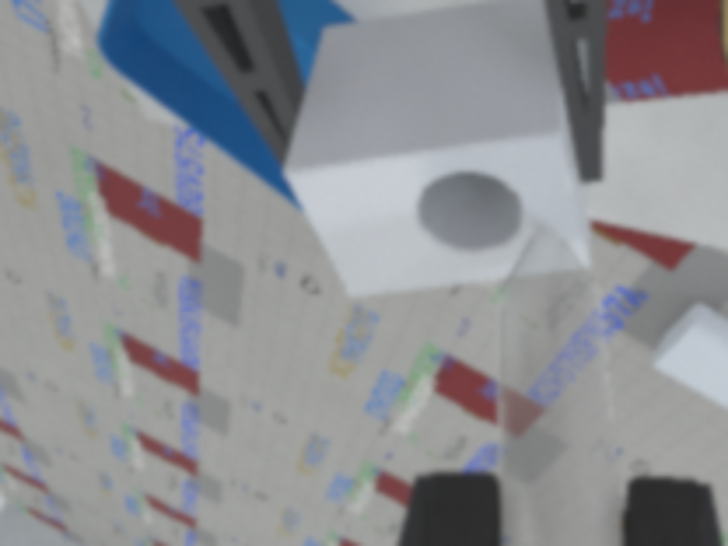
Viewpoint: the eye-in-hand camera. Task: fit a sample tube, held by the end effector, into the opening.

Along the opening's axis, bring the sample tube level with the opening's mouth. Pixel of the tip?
(546, 222)
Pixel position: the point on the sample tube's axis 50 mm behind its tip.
(560, 513)
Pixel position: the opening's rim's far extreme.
(470, 252)
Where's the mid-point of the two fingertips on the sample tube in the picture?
(562, 500)
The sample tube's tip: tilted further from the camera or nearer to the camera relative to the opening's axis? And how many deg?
0°
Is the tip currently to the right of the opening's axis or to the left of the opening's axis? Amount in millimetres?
right, 12.2 mm
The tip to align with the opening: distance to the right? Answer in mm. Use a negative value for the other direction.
-12.2
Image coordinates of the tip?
(546, 234)
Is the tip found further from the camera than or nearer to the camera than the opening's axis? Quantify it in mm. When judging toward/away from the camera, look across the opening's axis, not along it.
further, 0.7 mm
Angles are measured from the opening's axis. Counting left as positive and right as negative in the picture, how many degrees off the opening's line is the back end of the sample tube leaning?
-3°
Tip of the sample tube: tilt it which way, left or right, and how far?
3° to the right
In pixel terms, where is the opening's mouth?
(470, 214)
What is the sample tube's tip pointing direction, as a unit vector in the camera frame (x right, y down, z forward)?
[-0.05, -0.78, 0.63]
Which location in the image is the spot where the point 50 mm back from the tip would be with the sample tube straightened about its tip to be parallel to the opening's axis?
(542, 513)
